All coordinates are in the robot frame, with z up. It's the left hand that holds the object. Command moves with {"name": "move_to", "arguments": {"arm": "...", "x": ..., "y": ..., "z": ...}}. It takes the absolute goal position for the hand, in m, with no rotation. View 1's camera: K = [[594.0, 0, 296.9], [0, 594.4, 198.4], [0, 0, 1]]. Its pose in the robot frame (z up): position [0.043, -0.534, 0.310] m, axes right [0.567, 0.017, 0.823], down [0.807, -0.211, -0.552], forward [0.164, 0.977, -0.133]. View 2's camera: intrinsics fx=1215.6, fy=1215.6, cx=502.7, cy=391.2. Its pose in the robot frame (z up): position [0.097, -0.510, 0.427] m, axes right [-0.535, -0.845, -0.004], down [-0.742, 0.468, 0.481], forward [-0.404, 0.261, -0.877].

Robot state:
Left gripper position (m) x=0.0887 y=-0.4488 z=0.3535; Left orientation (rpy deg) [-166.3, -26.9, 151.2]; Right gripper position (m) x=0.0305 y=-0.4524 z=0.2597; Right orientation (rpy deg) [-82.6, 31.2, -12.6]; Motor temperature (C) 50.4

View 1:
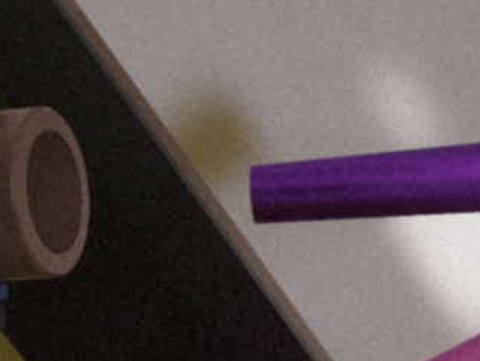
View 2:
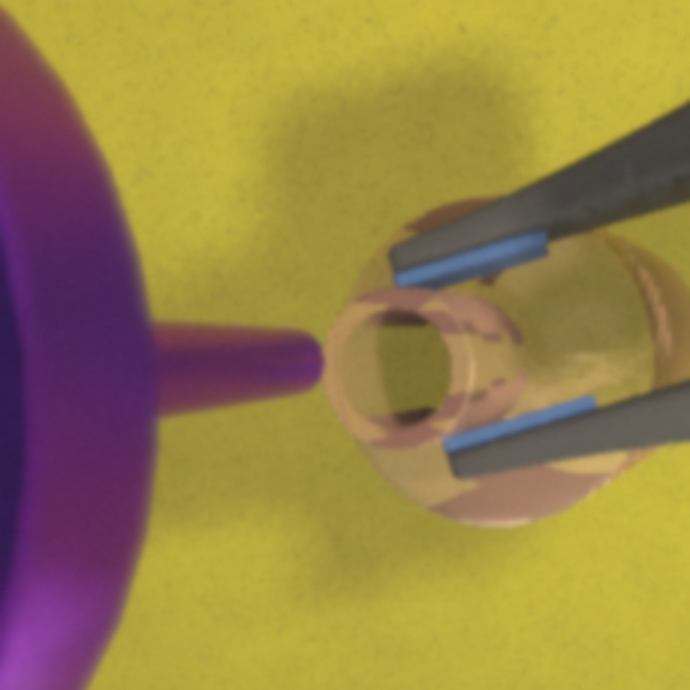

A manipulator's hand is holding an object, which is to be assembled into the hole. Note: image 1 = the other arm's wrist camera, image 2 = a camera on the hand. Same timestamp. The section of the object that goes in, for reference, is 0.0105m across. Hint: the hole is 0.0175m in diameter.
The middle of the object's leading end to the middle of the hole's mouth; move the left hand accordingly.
{"name": "move_to", "arguments": {"arm": "left", "x": 0.0726, "y": -0.4507, "z": 0.3314}}

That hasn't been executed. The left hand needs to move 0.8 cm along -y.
{"name": "move_to", "arguments": {"arm": "left", "x": 0.0887, "y": -0.4568, "z": 0.3535}}
